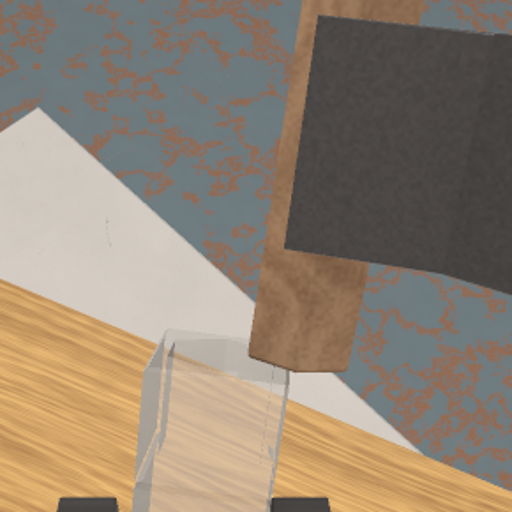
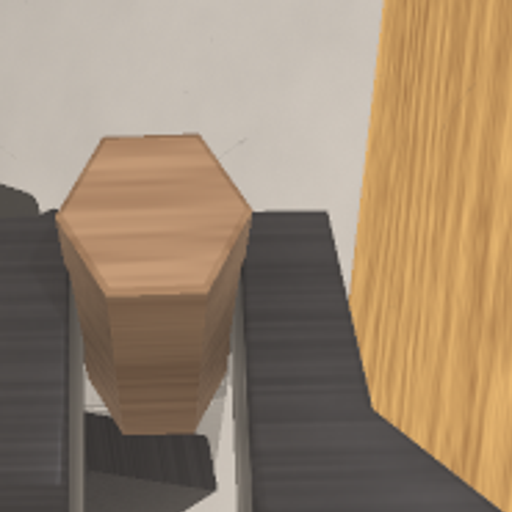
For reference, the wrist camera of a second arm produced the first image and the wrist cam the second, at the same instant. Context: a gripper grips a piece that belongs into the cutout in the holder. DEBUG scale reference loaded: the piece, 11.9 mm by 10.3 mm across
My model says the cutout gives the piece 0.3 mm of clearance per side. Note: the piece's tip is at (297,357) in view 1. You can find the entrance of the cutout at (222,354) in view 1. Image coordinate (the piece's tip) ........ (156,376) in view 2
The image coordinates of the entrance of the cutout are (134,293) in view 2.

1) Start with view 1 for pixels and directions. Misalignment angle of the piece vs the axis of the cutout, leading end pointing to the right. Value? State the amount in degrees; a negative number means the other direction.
-1
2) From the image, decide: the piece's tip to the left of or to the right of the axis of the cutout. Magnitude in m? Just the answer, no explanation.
Right, 0.0078 m
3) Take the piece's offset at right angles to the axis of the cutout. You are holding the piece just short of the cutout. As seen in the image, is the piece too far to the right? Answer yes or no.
Yes
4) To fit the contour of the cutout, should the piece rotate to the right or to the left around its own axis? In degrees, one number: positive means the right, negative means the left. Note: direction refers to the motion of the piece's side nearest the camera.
1
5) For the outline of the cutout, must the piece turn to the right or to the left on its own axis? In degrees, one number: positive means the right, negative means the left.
1
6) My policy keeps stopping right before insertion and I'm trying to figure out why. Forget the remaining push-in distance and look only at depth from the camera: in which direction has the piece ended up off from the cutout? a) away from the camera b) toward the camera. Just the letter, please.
a
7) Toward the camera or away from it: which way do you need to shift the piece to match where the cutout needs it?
Toward
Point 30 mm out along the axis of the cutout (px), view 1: (262,28)
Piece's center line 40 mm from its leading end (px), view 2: (153,211)
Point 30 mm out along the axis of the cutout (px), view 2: (125,153)
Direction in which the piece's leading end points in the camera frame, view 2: [0.02, 0.35, 0.94]
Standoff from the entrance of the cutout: 0.0002 m
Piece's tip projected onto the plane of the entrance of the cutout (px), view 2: (156,377)
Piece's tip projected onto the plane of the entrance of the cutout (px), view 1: (297,360)
